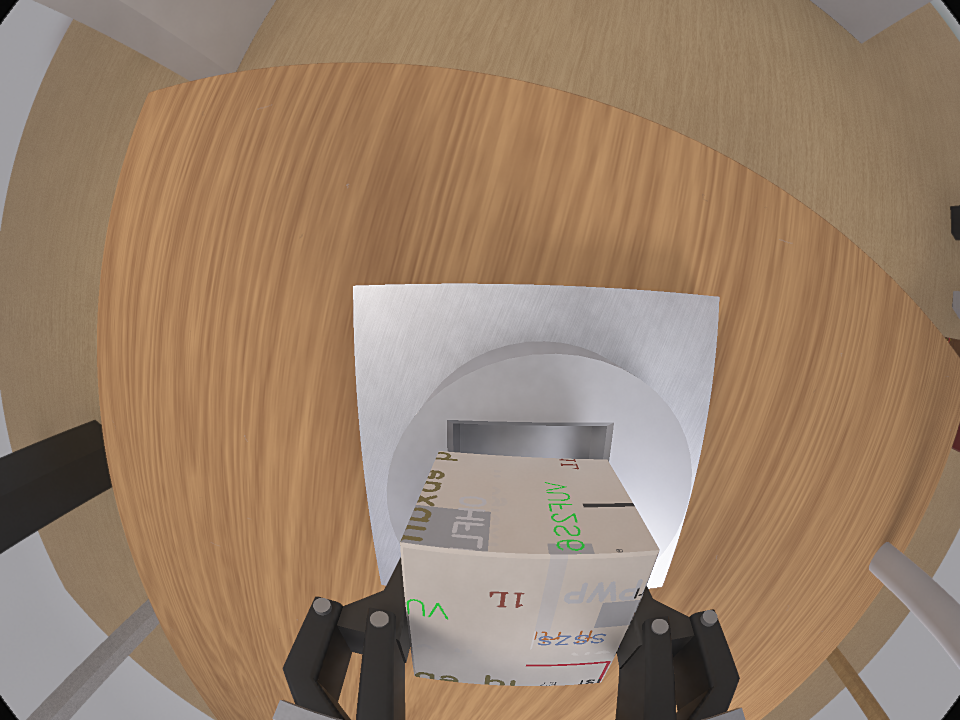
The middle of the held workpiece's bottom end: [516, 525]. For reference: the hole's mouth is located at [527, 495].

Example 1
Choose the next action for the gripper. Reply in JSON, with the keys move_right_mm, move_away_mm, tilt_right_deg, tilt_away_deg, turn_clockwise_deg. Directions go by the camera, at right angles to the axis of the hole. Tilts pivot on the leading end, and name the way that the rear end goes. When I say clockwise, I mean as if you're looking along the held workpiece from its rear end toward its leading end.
{"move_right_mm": 4.6, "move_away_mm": -4.7, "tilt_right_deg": 0, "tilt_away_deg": 0, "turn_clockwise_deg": -2}
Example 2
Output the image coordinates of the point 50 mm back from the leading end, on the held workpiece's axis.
[520, 631]
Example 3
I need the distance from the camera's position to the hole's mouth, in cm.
14.6 cm
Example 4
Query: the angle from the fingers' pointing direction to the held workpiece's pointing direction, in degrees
11°
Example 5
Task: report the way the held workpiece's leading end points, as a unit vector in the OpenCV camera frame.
[0.07, -0.17, 0.98]
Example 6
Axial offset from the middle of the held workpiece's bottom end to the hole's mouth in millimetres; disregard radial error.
13 mm
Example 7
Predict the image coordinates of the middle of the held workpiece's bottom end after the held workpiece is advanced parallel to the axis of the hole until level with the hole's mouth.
[516, 506]
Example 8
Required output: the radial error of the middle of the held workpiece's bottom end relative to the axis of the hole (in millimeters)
7 mm
